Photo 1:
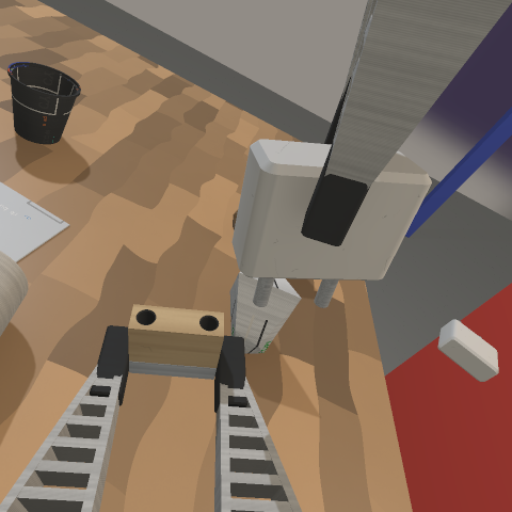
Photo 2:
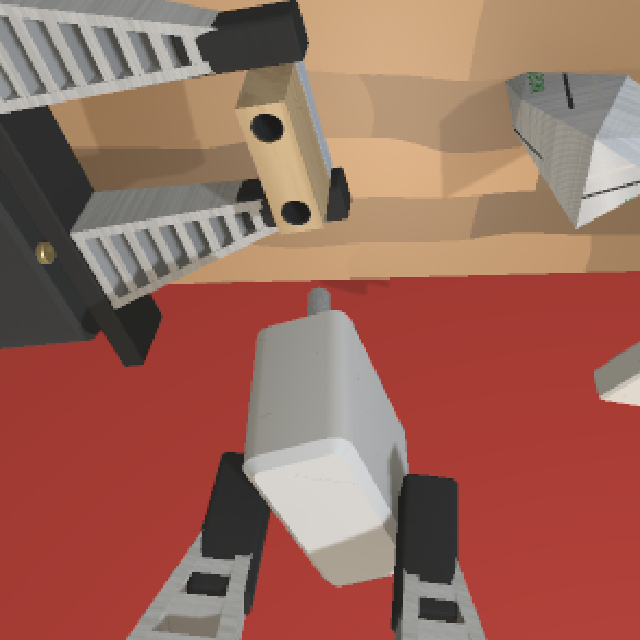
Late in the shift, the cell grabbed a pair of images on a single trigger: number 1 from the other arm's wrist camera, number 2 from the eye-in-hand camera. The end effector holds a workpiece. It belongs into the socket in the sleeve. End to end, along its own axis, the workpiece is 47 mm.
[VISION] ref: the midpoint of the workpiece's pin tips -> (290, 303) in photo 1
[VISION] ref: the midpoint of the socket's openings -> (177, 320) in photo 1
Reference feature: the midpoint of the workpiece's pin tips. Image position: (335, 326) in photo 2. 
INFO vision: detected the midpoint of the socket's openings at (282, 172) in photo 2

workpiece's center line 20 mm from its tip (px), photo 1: (308, 250)
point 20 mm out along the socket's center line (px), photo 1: (182, 272)
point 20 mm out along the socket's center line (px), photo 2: (268, 238)
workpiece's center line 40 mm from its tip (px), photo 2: (336, 492)
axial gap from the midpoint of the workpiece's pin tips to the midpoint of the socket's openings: 9 mm
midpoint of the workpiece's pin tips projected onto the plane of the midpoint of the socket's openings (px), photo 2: (337, 297)
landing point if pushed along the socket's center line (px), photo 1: (283, 322)

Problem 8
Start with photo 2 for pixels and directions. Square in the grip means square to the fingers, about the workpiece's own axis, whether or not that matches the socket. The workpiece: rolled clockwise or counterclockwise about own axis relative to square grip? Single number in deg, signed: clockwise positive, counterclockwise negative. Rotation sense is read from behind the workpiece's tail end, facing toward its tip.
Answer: -24

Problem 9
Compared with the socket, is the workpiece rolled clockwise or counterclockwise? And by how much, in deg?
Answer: counterclockwise, 6°

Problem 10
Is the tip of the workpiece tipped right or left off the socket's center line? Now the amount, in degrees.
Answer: left, 4°

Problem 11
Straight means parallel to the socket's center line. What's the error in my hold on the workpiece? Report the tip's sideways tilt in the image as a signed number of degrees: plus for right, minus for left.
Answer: -4°

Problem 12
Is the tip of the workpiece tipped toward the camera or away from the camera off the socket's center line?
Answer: away

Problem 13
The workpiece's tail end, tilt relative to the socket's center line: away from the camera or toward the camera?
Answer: toward

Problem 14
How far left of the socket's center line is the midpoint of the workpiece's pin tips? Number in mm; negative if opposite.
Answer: -14

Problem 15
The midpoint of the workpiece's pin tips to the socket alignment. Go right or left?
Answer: left

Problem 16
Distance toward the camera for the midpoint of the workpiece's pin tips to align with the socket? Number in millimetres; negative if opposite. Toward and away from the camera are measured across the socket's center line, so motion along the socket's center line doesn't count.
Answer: +30

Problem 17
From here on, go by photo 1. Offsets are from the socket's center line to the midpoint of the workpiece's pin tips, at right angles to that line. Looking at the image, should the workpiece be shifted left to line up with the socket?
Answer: Yes

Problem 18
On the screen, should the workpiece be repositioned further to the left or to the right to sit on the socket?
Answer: It should be repositioned further to the left.
